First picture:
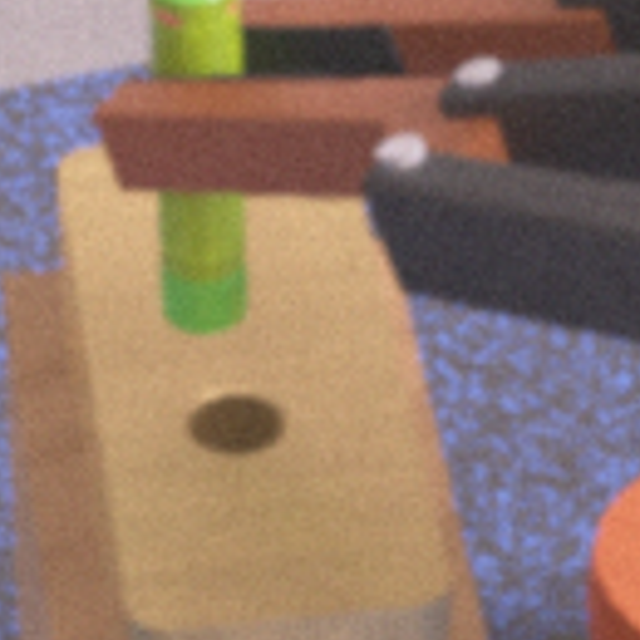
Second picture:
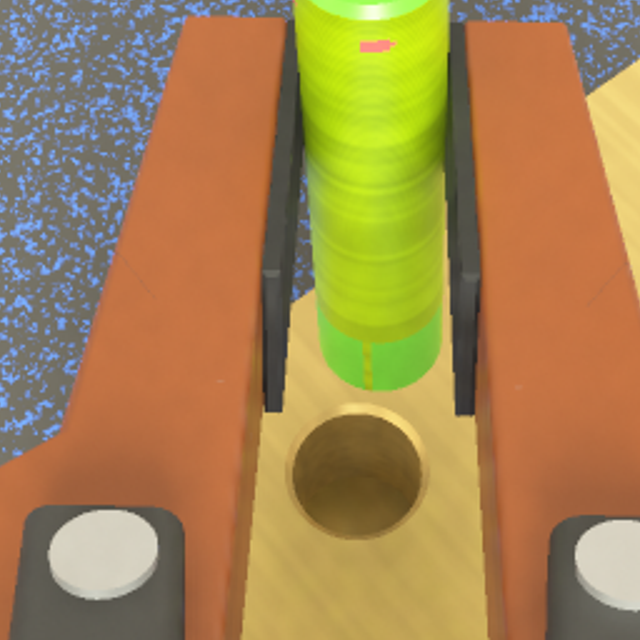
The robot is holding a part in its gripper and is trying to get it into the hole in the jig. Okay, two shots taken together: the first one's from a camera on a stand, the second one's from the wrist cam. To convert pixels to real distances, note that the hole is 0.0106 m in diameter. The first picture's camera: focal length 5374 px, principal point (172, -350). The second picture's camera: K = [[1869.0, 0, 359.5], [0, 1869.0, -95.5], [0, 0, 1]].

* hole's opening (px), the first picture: (236, 419)
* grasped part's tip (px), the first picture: (205, 310)
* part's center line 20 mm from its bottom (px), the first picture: (199, 168)
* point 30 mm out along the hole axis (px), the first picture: (232, 207)
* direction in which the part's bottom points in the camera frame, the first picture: [0.03, 0.84, 0.54]
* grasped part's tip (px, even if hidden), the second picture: (380, 339)
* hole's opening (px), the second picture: (357, 469)
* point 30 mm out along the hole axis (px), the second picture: (354, 277)
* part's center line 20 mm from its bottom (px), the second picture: (376, 197)
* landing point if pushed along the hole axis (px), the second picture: (380, 411)
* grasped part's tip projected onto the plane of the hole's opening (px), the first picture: (207, 394)
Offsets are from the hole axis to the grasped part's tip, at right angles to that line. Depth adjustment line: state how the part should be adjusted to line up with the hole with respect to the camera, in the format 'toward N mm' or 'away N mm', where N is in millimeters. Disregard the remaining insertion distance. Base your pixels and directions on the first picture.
toward 4.4 mm
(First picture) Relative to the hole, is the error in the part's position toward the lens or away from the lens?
Away from the lens
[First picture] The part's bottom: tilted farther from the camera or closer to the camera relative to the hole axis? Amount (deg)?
1° farther
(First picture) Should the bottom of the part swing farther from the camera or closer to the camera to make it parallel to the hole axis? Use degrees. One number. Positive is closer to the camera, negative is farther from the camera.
1
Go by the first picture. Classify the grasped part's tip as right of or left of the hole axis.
left
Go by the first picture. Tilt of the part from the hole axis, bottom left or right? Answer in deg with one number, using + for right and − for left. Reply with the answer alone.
1
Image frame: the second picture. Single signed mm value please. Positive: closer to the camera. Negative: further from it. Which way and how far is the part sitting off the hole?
-5.1
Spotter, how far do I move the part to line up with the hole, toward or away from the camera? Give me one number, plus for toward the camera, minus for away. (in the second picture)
+5.1 mm
